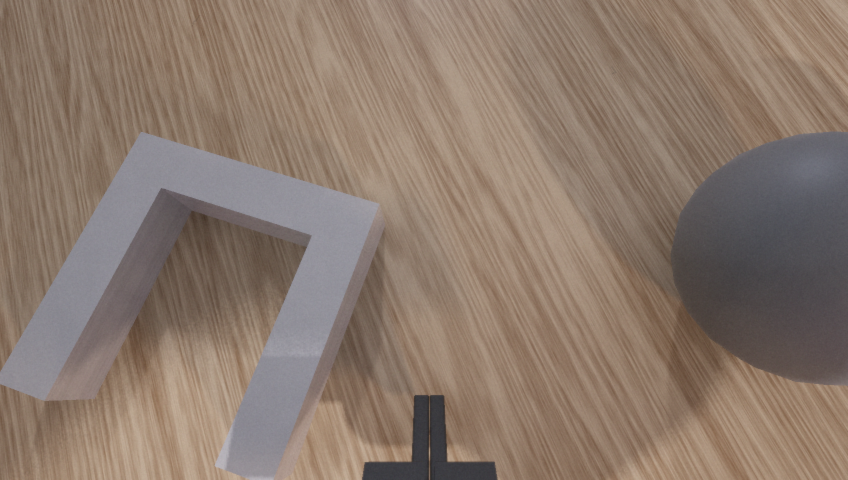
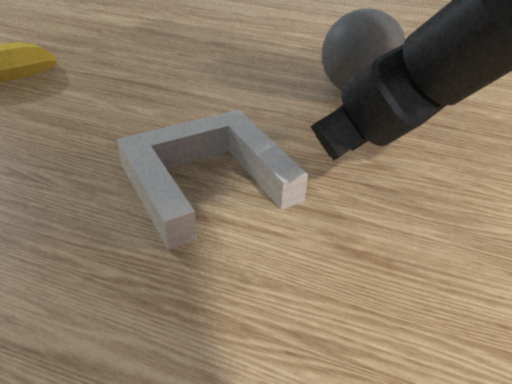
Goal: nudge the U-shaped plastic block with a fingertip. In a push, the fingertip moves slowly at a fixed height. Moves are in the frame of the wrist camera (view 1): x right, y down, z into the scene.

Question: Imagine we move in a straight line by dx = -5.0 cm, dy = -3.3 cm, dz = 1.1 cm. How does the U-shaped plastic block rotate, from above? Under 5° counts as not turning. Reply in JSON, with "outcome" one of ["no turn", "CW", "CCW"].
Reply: {"outcome": "no turn"}
